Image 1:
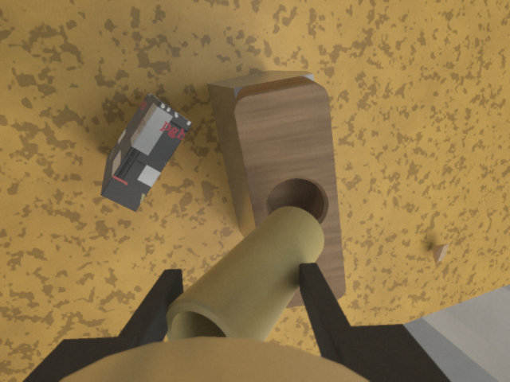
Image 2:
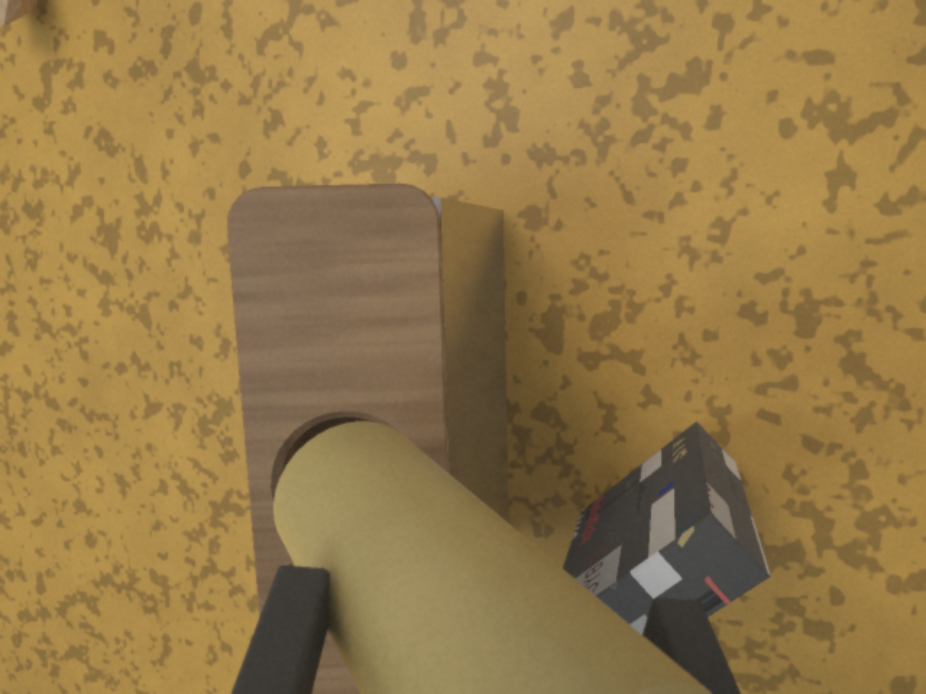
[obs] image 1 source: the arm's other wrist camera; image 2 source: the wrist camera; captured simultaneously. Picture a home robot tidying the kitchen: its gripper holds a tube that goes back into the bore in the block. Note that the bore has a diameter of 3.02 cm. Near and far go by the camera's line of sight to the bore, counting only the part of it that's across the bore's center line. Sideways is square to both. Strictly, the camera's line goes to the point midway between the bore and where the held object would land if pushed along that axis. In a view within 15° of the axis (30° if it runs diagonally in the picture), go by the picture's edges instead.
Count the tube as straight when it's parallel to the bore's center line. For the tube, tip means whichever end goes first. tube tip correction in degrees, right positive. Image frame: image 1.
-27

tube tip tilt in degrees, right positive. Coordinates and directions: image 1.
27

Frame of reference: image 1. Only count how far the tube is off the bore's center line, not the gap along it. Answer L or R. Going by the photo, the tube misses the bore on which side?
L

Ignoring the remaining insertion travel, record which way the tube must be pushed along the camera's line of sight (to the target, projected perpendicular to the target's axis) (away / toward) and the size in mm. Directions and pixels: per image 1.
Toward, 5 mm

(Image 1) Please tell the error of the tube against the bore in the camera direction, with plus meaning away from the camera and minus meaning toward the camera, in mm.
+5 mm

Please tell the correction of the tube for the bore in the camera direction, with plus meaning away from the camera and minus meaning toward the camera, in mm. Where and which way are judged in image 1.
-5 mm

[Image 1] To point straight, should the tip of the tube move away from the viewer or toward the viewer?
toward
